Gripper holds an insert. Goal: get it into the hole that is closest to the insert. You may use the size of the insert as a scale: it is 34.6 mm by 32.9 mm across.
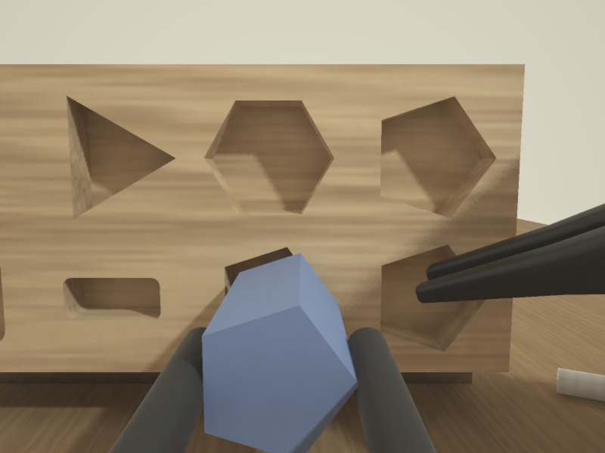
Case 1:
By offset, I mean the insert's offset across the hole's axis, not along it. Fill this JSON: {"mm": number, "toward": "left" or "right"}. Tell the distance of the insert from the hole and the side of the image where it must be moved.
{"mm": 4.9, "toward": "left"}

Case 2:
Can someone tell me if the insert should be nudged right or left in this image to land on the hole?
It should be nudged left.
